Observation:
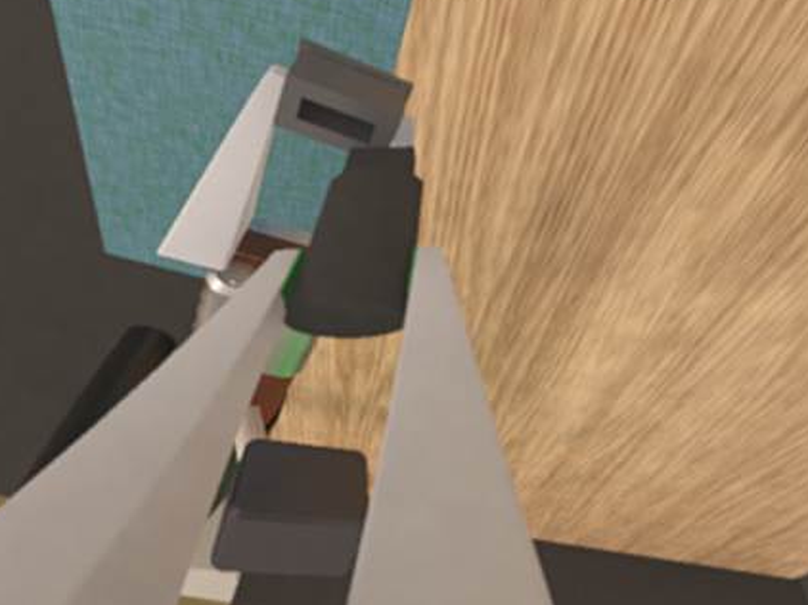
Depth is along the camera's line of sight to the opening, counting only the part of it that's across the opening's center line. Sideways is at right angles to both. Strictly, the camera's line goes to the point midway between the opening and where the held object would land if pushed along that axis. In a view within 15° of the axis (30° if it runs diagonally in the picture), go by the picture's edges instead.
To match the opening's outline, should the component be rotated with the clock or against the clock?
with

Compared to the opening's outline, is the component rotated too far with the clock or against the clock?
against

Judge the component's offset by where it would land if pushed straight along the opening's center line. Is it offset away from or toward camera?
Away

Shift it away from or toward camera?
Toward

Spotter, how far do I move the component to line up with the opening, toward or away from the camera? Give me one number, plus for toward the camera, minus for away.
+8 mm

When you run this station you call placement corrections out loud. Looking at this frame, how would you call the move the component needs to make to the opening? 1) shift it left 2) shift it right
1
